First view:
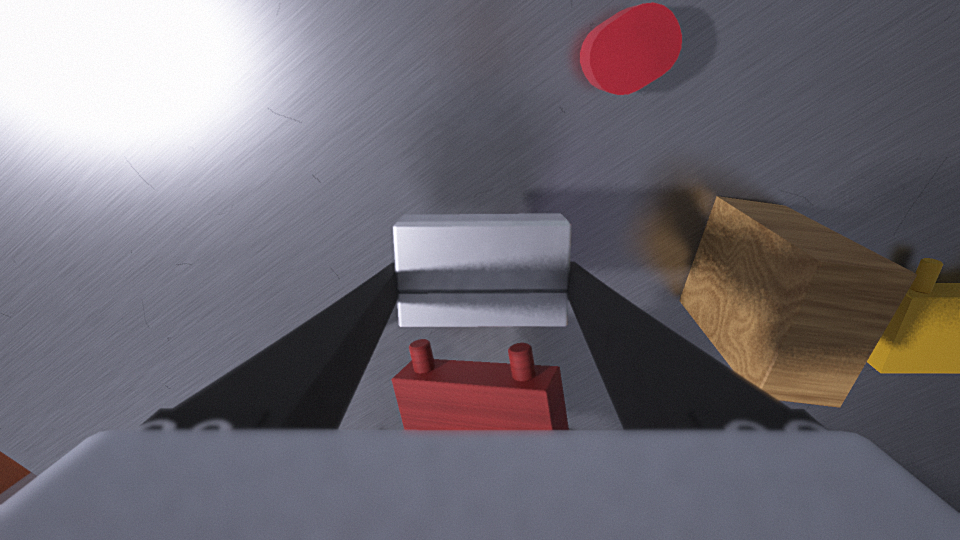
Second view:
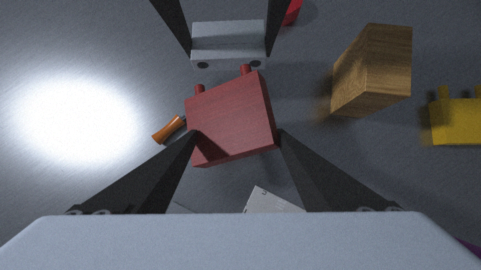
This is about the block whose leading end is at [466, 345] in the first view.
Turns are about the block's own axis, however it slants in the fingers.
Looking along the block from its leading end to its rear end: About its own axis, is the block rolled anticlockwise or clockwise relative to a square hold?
clockwise
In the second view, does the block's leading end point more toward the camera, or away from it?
away
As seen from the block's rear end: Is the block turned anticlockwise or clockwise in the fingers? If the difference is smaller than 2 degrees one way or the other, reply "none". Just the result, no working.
anticlockwise
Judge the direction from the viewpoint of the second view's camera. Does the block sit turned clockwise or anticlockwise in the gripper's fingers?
anticlockwise
